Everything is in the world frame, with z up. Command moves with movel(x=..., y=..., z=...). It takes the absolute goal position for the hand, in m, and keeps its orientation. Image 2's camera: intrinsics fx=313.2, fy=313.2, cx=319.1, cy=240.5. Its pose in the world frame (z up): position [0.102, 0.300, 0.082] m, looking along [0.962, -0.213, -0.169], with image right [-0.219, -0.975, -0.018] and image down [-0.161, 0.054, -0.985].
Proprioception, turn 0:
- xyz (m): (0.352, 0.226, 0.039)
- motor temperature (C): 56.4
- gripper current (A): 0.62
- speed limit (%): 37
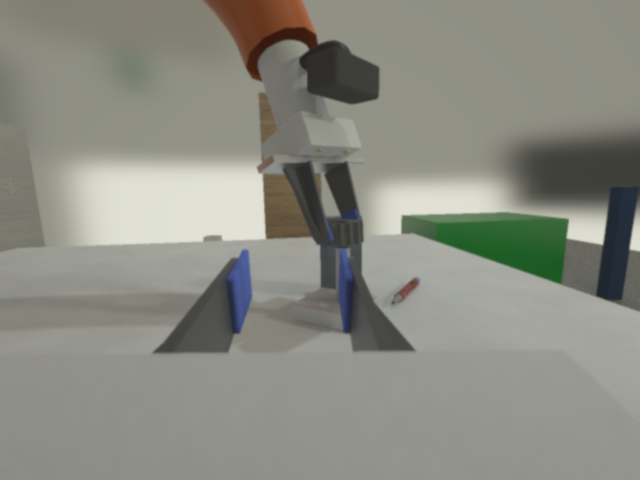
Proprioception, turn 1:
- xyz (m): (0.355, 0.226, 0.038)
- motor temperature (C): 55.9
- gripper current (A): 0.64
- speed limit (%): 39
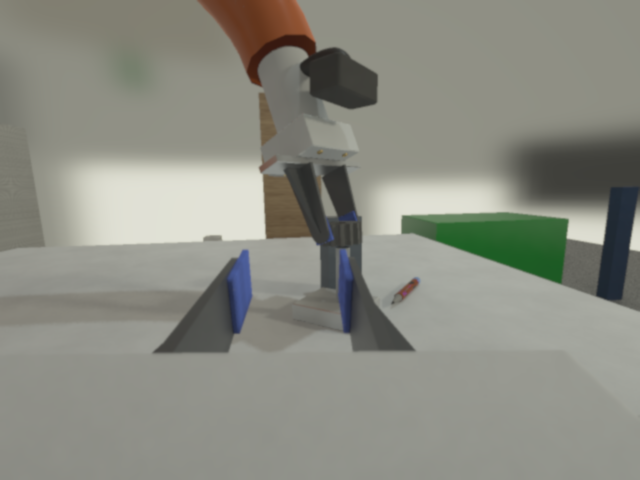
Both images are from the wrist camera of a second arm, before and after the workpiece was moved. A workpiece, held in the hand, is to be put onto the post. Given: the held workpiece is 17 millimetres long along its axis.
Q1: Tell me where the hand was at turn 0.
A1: (0.352, 0.226, 0.039)

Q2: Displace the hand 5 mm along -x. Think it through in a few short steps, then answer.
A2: Now at (0.355, 0.226, 0.038)
Move by (-0.005, 0.000, 0.000)
x: 0.355 - 0.005 = 0.350
y: 0.226 + 0.000 = 0.226
z: 0.038 + 0.000 = 0.038
Answer: movel(x=0.350, y=0.226, z=0.038)

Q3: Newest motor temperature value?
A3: 55.9 C
